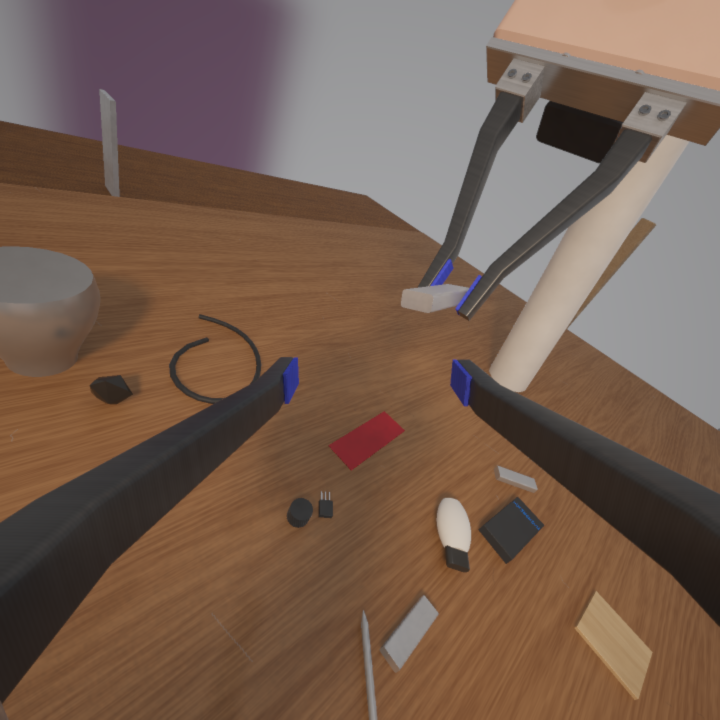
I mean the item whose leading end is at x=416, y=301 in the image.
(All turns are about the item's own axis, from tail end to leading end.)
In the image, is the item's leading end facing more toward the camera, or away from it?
Toward

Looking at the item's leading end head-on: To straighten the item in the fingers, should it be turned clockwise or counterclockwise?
Clockwise

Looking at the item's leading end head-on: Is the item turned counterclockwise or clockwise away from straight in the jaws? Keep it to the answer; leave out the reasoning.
Counterclockwise

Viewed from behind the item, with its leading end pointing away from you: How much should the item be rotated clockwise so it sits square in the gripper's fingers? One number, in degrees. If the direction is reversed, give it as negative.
-18.3
